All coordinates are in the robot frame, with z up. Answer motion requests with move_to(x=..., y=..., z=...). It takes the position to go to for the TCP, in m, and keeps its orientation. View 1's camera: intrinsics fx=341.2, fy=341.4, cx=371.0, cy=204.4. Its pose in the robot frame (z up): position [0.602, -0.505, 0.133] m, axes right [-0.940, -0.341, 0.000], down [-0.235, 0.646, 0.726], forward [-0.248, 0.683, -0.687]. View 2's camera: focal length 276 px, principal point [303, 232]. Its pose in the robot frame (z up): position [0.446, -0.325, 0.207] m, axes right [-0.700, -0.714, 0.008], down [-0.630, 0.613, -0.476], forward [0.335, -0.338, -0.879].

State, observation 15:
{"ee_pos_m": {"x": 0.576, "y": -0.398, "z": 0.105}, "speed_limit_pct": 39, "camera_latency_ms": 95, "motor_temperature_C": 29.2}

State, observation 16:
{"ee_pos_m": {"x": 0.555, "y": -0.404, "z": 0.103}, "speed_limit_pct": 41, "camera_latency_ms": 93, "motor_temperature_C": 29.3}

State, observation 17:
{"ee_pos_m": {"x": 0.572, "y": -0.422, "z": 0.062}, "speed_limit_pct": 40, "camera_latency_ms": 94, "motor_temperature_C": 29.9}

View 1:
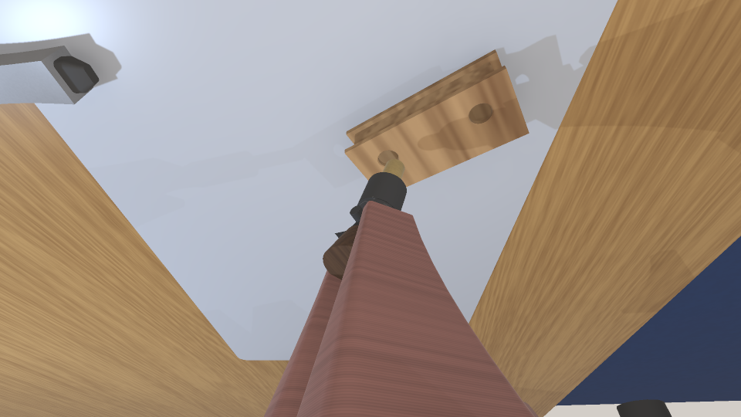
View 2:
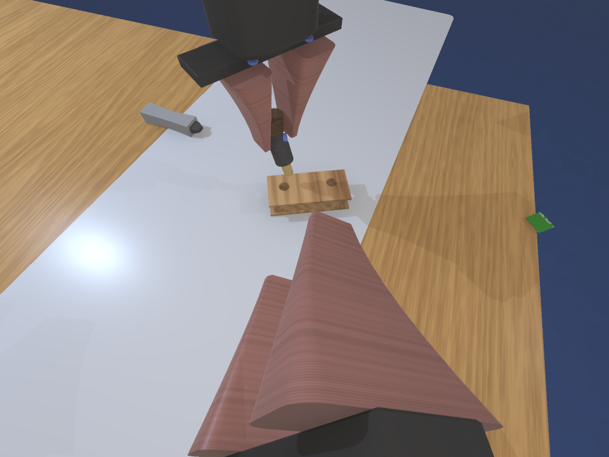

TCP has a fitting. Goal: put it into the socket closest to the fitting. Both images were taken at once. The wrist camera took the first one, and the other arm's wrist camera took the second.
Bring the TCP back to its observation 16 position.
move_to(x=0.555, y=-0.404, z=0.103)
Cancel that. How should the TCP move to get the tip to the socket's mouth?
move_to(x=0.572, y=-0.416, z=0.050)
